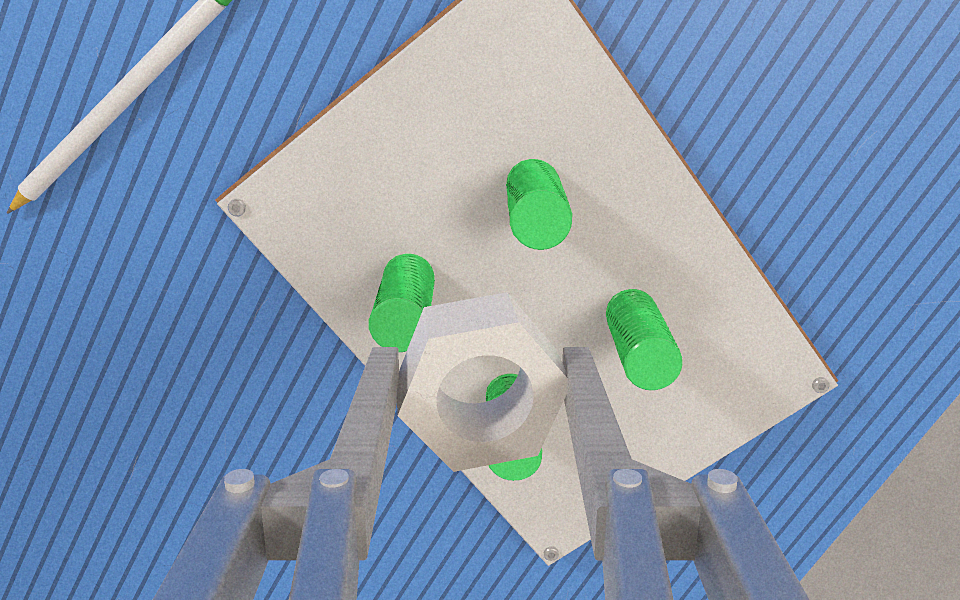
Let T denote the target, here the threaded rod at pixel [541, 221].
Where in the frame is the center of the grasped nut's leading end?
(476, 363)
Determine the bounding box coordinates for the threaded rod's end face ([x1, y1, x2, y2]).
[512, 192, 570, 248]
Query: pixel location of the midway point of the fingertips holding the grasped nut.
(480, 368)
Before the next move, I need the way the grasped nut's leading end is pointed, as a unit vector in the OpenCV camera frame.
[-0.11, -0.37, 0.92]
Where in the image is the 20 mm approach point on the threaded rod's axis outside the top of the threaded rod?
(546, 240)
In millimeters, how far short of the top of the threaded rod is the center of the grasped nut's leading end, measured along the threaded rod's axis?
83 mm
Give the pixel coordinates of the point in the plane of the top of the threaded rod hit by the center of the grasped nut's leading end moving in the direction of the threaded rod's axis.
(477, 250)
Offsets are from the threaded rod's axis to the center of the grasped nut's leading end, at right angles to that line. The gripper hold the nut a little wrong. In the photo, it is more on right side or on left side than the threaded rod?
Left side
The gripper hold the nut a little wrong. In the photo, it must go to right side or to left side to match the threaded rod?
Right side
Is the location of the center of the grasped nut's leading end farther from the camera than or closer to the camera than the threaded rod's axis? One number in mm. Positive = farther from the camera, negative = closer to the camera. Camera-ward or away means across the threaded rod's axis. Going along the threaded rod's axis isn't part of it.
7
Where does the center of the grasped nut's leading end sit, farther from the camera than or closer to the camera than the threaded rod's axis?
Farther
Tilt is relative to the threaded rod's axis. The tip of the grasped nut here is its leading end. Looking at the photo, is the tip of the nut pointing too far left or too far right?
It's pointing too far left.
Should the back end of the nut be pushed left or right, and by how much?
Left, 6°
